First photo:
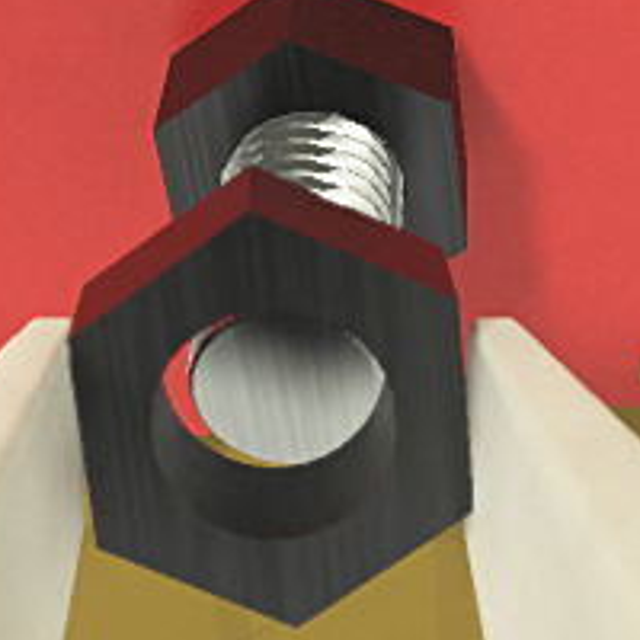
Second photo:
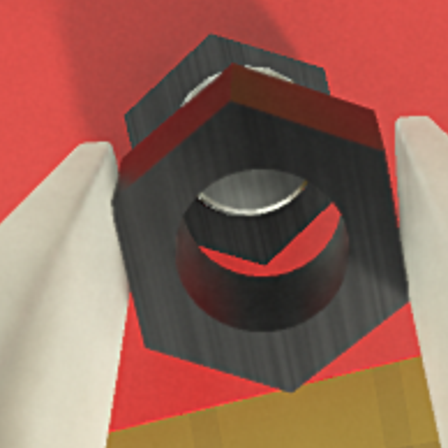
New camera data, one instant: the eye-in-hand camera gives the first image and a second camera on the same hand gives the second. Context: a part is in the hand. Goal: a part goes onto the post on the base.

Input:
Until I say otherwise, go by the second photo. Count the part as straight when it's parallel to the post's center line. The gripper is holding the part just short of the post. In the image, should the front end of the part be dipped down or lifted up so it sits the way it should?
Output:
down
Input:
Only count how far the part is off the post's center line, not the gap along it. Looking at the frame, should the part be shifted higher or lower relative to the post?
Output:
Higher
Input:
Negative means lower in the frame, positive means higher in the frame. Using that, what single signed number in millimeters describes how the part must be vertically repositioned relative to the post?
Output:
+6 mm
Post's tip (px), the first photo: [287, 391]
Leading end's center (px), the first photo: [273, 362]
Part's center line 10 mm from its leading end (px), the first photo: [273, 409]
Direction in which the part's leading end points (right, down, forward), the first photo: [0.00, -0.35, 0.94]
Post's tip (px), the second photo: [248, 140]
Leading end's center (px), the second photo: [261, 202]
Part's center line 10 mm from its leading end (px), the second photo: [262, 238]
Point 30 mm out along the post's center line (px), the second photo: [263, 126]
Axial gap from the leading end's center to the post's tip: 5 mm
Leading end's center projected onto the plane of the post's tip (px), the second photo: [259, 202]
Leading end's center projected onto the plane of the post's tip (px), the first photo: [278, 323]
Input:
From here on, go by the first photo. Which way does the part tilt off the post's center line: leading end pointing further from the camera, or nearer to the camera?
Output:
Further
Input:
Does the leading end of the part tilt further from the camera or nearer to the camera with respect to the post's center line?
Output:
Further
